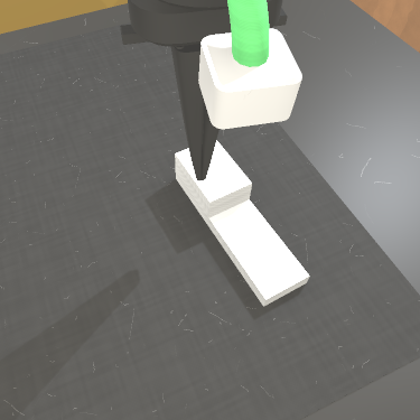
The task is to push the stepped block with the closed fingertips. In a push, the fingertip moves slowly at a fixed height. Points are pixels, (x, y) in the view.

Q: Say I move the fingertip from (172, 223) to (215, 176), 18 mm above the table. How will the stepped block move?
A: It slides, and turns clockwise by about 25° (seen from above).
